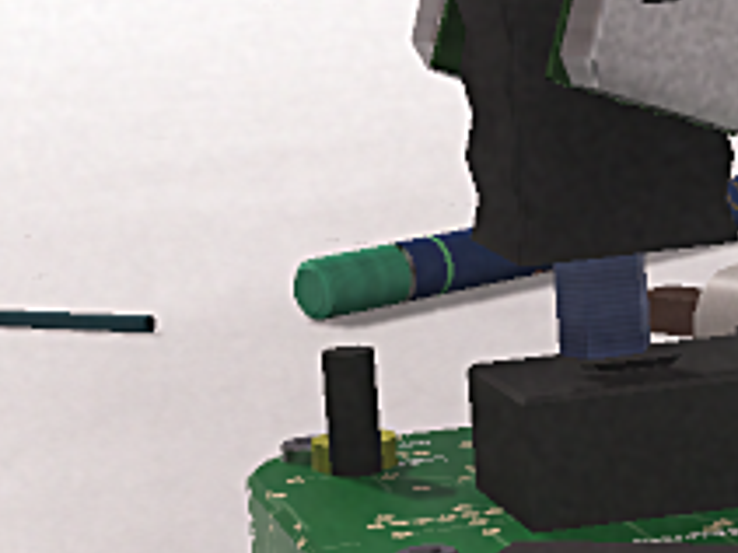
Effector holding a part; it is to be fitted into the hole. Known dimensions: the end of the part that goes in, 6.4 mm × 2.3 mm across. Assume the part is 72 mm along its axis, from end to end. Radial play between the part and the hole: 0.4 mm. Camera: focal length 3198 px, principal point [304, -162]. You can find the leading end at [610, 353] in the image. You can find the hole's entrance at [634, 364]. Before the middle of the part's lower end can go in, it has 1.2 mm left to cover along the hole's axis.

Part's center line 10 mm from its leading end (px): [600, 204]
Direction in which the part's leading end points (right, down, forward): [0.07, 1.00, 0.05]
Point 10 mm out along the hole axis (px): [623, 216]
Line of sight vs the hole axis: 80 degrees
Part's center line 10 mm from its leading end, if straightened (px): [599, 203]
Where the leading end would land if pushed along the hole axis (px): [612, 371]
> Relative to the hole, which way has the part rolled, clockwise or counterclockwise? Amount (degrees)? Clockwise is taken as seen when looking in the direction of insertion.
2 degrees counterclockwise
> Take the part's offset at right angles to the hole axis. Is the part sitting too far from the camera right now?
No
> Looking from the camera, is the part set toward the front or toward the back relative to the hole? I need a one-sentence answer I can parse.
It is set toward the front.
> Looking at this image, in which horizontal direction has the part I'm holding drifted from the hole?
To the left.
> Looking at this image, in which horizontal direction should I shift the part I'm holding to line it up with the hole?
To the right.
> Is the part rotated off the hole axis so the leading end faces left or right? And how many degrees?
1 degree left
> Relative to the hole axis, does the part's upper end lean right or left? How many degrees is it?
1 degree right
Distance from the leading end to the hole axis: 3 mm
